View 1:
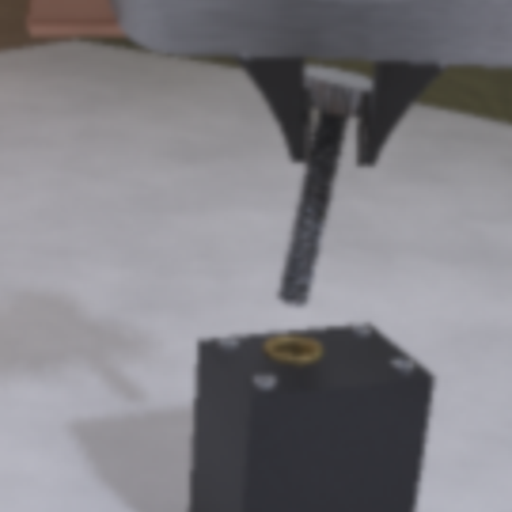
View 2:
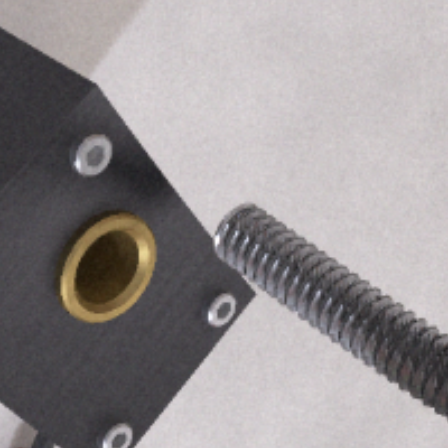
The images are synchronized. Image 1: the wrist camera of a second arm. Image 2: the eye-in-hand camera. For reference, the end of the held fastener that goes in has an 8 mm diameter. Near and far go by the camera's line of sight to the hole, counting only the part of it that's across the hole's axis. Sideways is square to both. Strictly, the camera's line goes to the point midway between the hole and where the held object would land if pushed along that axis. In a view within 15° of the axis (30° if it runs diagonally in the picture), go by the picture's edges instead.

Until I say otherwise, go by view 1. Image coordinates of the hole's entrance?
(293, 346)
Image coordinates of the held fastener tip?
(292, 300)
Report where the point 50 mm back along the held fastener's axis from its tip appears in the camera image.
(335, 103)
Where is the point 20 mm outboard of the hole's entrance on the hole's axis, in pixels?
(300, 266)
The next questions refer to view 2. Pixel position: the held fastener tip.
(235, 229)
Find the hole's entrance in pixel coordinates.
(112, 270)
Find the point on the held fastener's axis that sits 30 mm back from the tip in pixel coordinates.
(431, 366)
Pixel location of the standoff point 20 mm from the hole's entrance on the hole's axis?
(229, 351)
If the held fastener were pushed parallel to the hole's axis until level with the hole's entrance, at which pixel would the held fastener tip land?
(202, 209)
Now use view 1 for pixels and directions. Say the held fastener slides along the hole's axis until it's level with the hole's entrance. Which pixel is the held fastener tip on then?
(290, 323)
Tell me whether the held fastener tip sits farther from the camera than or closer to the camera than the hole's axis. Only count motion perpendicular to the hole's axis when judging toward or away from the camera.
Farther
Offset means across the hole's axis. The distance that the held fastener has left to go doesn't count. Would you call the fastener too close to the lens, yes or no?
No
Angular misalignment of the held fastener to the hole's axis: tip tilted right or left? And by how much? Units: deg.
Left, 7.4°
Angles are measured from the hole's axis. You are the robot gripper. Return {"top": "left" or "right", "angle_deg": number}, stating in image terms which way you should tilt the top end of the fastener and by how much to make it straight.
{"top": "left", "angle_deg": 7.4}
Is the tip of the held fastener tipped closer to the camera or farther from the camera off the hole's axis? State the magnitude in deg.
Farther, 0.1°
